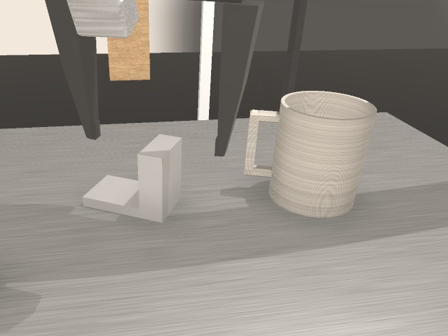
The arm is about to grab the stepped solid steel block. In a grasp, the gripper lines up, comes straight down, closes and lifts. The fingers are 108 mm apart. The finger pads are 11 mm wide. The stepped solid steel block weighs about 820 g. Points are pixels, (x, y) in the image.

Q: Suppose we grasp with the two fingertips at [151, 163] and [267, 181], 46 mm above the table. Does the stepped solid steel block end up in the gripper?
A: No.
